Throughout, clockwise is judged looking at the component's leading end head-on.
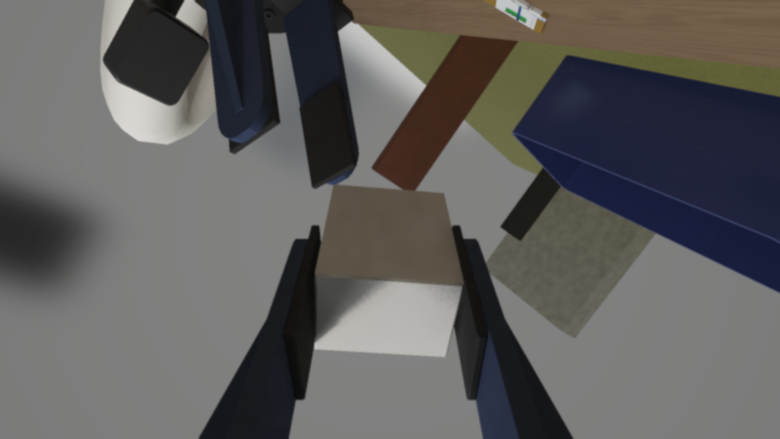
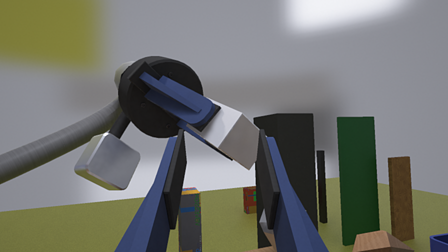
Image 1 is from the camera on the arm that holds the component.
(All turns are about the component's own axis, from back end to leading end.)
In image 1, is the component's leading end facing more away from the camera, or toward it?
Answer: away
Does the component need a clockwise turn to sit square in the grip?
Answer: yes
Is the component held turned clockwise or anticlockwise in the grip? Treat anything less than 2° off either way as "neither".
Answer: anticlockwise
